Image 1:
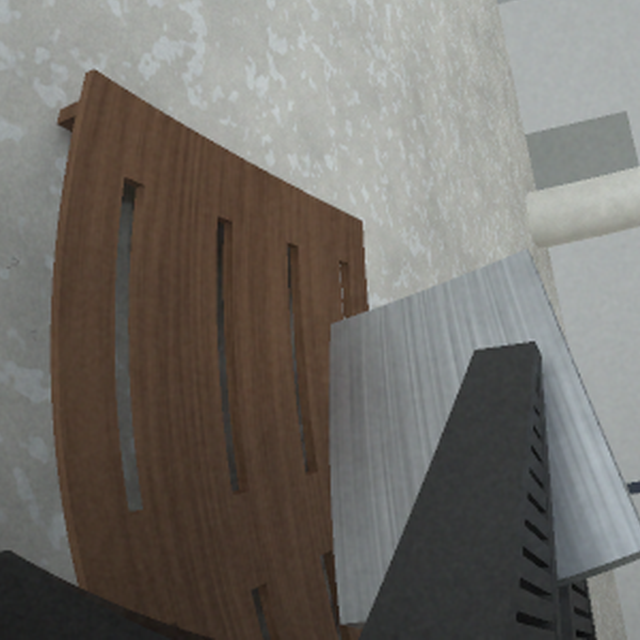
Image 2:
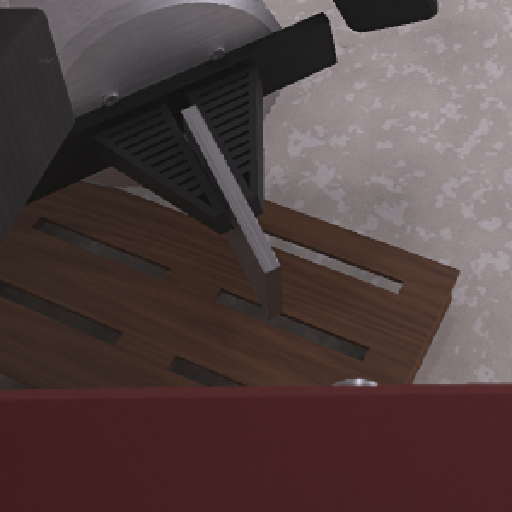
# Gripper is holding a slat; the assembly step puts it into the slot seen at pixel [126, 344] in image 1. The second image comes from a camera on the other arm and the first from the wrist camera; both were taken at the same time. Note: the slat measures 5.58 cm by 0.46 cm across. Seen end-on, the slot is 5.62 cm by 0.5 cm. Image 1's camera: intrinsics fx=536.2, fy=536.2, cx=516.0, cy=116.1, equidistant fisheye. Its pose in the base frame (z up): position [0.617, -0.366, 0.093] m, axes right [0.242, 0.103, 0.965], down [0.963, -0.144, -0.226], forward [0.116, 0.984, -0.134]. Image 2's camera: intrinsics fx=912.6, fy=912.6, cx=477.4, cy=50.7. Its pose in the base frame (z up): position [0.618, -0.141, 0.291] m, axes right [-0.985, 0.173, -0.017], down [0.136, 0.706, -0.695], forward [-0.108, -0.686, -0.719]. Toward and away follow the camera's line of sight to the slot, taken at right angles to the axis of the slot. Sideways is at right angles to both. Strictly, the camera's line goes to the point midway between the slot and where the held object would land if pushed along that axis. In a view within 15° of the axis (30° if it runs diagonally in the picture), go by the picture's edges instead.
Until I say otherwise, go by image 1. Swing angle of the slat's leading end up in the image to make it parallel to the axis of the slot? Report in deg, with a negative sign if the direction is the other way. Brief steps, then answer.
Leading end at [336, 458]
30 mm back along its center line: [514, 404]
If it were straight, that would be at [524, 451]
The difference has a component of 47.4 px up in the image
At about 6.69 px/mm, that's 47.4 / 6.69 = 7.1 mm
Its back end leans asin(7.1 / 30) = 14° that way, so its leading end points down in the image
Final answer: 14
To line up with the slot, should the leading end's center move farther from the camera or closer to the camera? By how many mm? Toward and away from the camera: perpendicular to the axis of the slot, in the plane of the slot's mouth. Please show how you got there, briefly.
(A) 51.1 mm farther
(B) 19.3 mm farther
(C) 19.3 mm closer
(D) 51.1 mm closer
Image 1: leading end at [336, 458], slot at [126, 344]
Image 2: leading end at [236, 240], slot at [327, 260]
Let g be the gap along the axis, d the offset away from image 1's camera, and s the offset downward in image 1
s ≈ 16.9 mm
In image 1 it looks 30.3 mm out along the axis: 0.61 g + 0.79 d - 0.12 s = 30.3
In image 2 it looks 13.9 mm out along the axis: 0.54 g - 0.59 d + 0.6 s = 13.9
Solving: g = 28.0 mm, d = 19.3 mm
Final answer: C
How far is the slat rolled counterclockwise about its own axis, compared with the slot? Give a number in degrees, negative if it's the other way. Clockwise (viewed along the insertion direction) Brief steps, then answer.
Across its leading end, its midline runs from [336, 331] to [349, 626]
Matched to the slot, that would run from [288, 297] to [401, 611]
So it's rolled about 34° clockwise
Final answer: -34
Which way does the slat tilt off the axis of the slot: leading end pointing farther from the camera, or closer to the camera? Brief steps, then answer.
If it were straight, the slat would be seen about 58° from end-on
It's seen about 62° from end-on
Its back end leans 62 - 58 = 4° farther from the camera, so its leading end points closer to the camera
Final answer: Closer
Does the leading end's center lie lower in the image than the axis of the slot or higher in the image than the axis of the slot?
Lower
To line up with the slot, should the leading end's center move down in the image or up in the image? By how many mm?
16.9 mm up
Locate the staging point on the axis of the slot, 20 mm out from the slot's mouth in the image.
[209, 345]
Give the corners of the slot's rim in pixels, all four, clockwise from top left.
[124, 176], [144, 185], [152, 512], [129, 516]
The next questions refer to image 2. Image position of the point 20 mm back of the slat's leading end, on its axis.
[232, 214]
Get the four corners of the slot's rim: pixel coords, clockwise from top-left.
[261, 228], [404, 281], [397, 293], [253, 239]
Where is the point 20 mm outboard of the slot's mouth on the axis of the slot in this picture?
[319, 227]
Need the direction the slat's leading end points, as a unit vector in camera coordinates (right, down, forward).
[-0.16, 0.55, 0.82]
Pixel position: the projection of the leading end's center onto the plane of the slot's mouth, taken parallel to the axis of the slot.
[253, 286]
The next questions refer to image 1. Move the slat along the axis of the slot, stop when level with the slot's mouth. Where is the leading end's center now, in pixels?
[208, 448]
